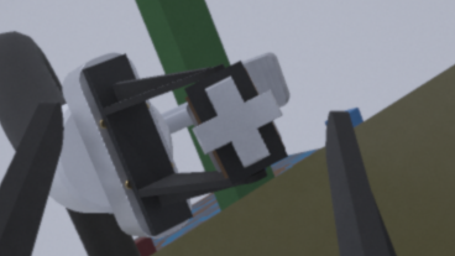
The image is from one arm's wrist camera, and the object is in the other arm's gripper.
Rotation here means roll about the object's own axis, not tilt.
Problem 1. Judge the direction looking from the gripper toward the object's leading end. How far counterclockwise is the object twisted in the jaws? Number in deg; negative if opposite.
-5
